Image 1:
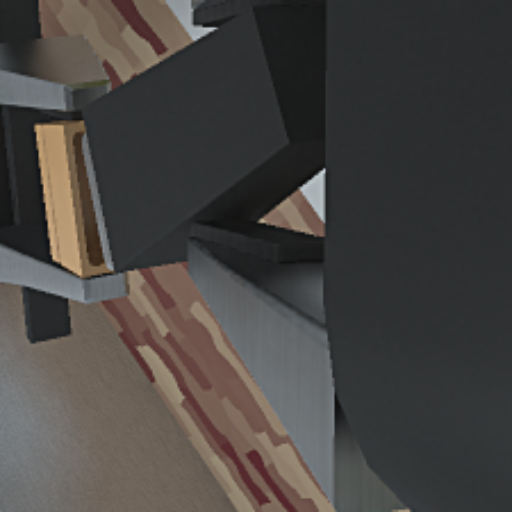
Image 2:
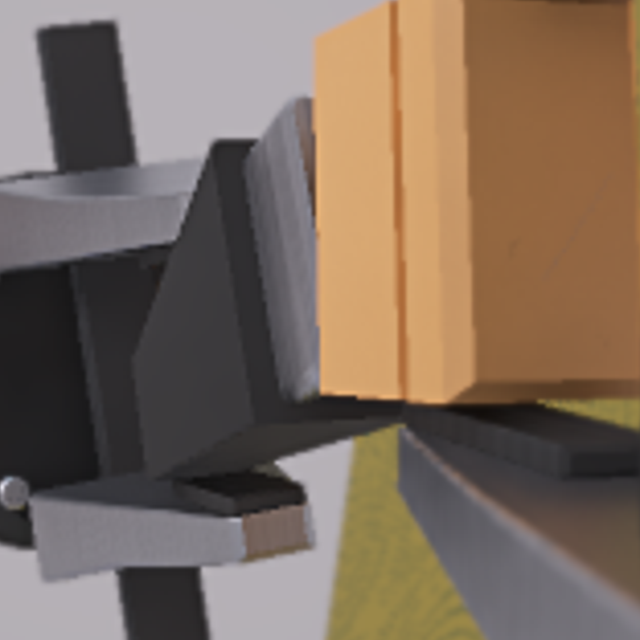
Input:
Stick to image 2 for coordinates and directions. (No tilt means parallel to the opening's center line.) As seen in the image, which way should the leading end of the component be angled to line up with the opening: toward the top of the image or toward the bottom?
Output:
bottom
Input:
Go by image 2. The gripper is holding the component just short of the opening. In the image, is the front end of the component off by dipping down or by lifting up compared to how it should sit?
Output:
up
